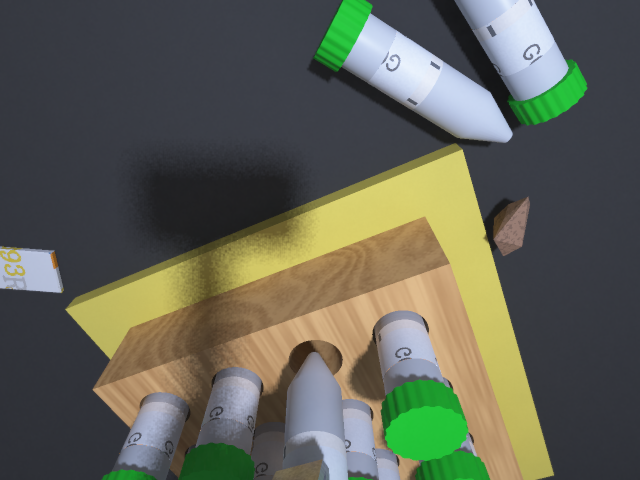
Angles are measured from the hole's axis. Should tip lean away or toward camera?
away
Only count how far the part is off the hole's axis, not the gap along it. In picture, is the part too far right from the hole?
No
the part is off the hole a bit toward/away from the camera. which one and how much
toward, 3.4 mm
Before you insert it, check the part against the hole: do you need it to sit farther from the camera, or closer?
Farther
